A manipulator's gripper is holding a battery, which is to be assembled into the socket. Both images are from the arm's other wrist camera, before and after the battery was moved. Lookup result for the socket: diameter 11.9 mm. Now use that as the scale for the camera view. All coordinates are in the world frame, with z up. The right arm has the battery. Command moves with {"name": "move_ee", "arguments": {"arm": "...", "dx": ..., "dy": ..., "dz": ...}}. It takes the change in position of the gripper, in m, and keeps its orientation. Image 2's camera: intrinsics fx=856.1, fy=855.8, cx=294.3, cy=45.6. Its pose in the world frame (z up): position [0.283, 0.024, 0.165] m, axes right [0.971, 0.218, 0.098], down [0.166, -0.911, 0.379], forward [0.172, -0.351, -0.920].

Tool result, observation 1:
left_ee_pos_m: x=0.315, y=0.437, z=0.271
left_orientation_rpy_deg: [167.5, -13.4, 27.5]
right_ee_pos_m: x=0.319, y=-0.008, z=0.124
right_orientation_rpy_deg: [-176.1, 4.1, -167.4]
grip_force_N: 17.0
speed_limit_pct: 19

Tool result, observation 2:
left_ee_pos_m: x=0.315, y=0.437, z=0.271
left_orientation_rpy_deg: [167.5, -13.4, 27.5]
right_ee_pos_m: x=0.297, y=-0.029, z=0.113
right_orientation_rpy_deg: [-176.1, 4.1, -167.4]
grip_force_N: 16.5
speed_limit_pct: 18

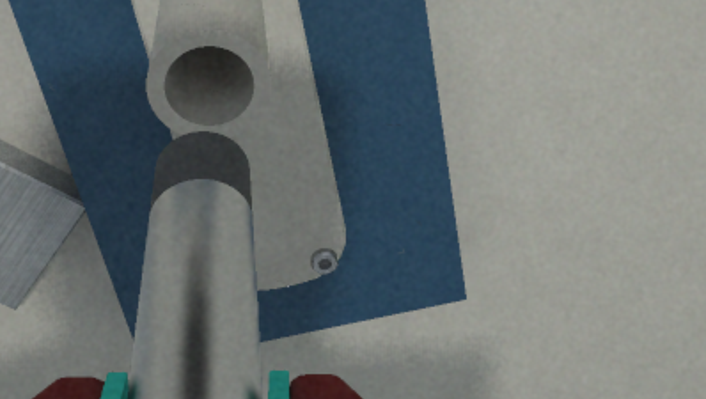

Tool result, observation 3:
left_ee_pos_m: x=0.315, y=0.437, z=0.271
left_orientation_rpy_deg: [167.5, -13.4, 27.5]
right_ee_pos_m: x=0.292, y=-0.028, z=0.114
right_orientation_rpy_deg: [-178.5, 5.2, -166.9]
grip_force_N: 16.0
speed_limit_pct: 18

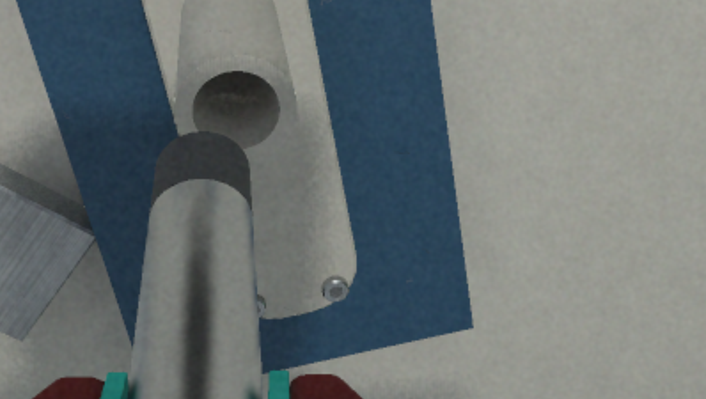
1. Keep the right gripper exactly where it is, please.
{"name": "move_ee", "arguments": {"arm": "right", "dx": 0.000, "dy": 0.000, "dz": 0.000}}
